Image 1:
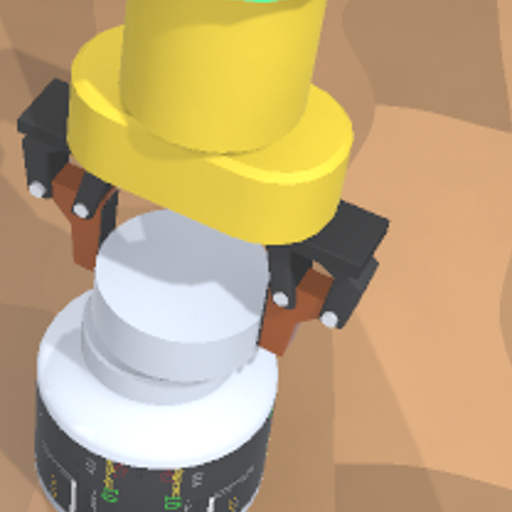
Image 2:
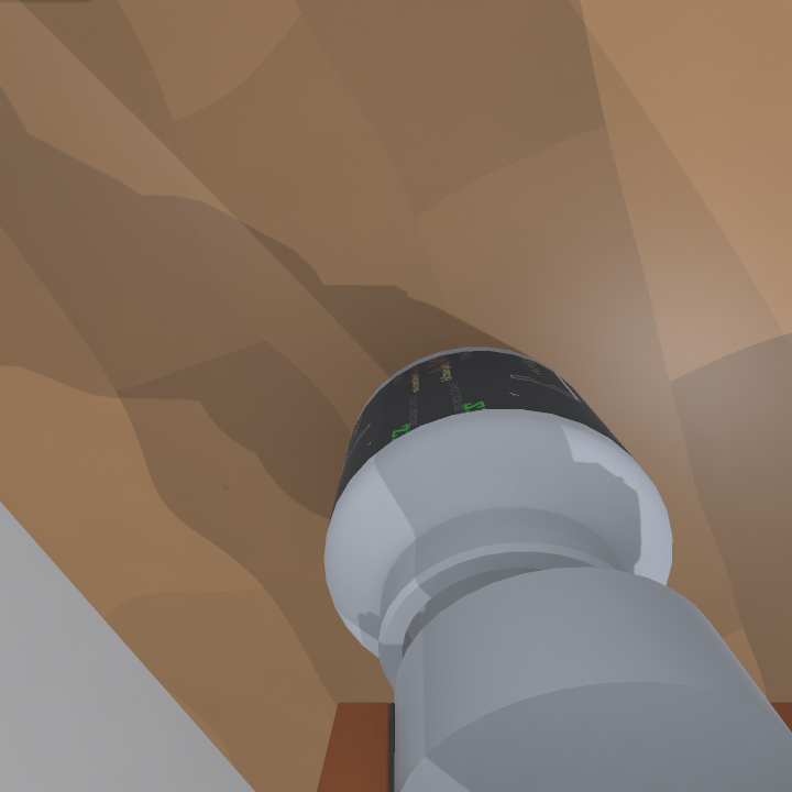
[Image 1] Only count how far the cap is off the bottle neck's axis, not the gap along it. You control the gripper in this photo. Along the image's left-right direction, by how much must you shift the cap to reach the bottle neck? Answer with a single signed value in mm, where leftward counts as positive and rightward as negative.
+5 mm
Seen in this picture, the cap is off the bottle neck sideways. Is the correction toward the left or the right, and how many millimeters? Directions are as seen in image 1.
Toward the left, 5 mm
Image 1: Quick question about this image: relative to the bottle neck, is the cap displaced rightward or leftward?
It's displaced rightward.
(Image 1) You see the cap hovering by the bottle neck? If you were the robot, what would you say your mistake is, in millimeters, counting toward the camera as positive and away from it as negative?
+2 mm
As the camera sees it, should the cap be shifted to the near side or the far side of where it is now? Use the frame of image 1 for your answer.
the far side
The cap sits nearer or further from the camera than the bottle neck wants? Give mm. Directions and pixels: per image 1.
Nearer, 2 mm.
